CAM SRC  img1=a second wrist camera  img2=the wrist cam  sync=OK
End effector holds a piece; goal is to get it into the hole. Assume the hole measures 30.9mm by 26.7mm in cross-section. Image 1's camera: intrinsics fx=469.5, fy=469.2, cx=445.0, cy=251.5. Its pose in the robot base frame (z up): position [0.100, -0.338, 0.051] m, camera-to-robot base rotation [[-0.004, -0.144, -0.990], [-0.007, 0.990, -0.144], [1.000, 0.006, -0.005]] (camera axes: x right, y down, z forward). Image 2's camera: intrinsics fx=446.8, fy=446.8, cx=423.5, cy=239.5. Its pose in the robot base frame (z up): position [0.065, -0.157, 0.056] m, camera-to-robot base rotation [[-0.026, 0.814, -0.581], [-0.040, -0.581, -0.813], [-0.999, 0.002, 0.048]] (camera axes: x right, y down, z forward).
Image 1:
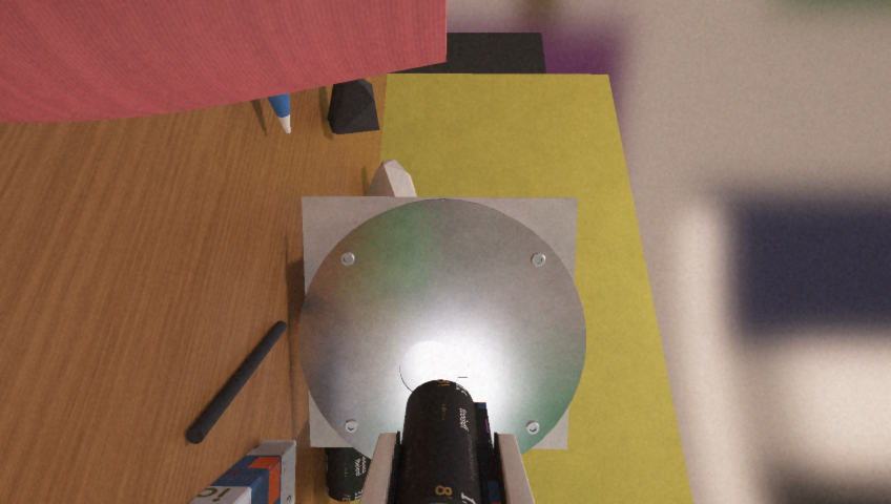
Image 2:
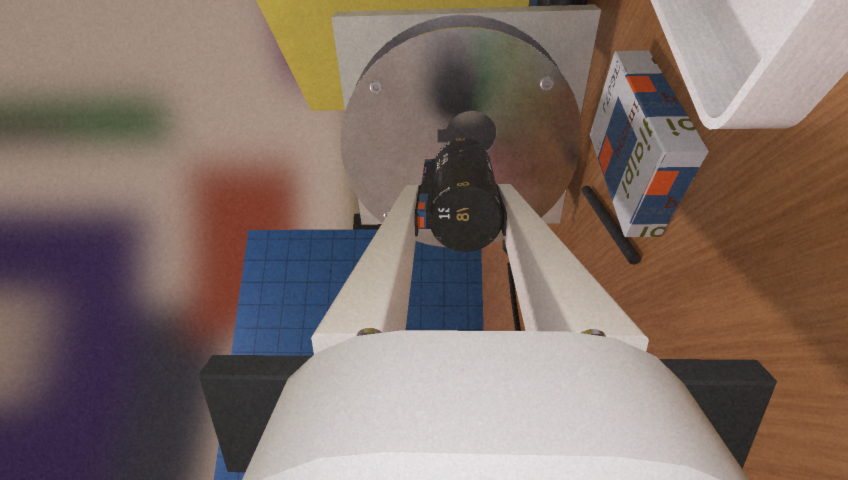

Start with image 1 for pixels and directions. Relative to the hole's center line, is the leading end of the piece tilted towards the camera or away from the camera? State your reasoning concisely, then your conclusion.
Leading end at (440, 407)
30 mm back along its center line: (439, 464)
If it were straight, that would be at (438, 452)
The difference has a component of 13.3 px away from the camera
At about 2.94 px/mm, that's 13.3 / 2.94 = 4.5 mm
Its tail end leans asin(4.5 / 30) = 9° that way, so its leading end points towards the camera
Answer: towards

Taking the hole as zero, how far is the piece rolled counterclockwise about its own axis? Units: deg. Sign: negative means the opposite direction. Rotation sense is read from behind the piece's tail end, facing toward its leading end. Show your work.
Across its leading end, its midline runs from (403, 407) to (477, 408)
Matched to the hole, that would run from (403, 407) to (477, 408)
So it's rolled about 0°
Answer: 0

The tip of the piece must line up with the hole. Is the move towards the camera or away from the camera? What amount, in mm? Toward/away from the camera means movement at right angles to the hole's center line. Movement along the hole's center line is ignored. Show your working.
Image 1: leading end at (440, 407), hole at (429, 369)
Image 2: leading end at (462, 164), hole at (470, 135)
Let g be the gap along the axis, d the offset away from image 1's camera, and s the offset to the right in image 1
s ≈ 5.6 mm
In image 1 it looks 13.6 mm out along the axis: 0.37 g + 0.93 d - 0.03 s = 13.6
In image 2 it looks 12.6 mm out along the axis: 0.43 g - 0.89 d - 0.17 s = 12.6
Solving: g = 34.1 mm, d = 1.2 mm
Answer: 1.2 mm towards

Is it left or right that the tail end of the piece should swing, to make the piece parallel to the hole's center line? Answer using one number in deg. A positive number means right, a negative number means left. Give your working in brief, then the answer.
Leading end at (440, 407)
30 mm back along its center line: (439, 464)
If it were straight, that would be at (438, 452)
The difference has a component of 2.0 px right
At about 3.16 px/mm, that's 2.0 / 3.16 = 0.6 mm
Its tail end leans asin(0.6 / 30) = 1° that way, so its leading end points left
Answer: -1

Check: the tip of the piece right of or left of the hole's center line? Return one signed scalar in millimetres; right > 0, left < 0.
5.6

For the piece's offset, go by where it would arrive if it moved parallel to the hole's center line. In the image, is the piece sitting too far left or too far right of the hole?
Right

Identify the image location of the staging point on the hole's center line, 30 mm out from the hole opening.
(426, 399)

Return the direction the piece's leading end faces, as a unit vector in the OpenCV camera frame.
[0.00, -0.28, 0.96]

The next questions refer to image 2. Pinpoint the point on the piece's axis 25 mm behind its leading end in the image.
(463, 185)

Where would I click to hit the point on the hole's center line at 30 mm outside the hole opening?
(473, 163)

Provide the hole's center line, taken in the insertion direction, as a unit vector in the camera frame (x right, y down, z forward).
[0.04, -0.62, 0.78]

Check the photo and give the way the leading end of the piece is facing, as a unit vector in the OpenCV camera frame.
[0.05, -0.49, 0.87]

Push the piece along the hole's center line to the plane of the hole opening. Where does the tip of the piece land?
(460, 132)

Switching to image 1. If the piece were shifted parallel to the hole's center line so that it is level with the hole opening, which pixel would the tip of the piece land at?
(441, 373)
